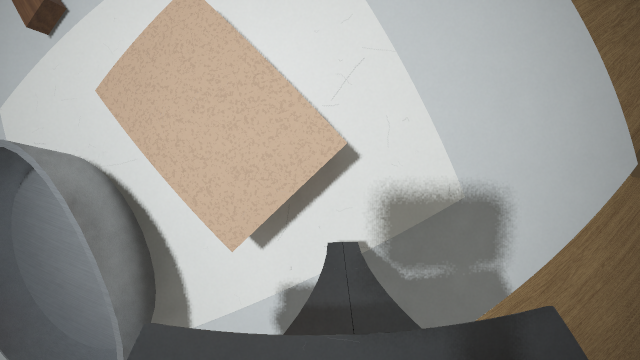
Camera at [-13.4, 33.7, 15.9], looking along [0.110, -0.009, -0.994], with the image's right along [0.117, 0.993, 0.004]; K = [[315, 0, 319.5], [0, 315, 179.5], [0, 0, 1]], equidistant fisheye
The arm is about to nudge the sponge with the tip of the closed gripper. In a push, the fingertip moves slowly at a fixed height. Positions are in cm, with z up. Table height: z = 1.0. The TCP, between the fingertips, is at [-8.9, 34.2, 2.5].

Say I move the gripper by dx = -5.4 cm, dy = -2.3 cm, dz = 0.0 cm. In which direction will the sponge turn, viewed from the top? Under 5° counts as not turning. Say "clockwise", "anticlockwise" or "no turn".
anticlockwise

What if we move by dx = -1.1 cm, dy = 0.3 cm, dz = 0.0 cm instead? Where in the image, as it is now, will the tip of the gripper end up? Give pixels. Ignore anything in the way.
[346, 222]

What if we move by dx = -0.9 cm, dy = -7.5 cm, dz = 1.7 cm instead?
[165, 254]

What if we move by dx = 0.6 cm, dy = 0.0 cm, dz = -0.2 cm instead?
[343, 258]
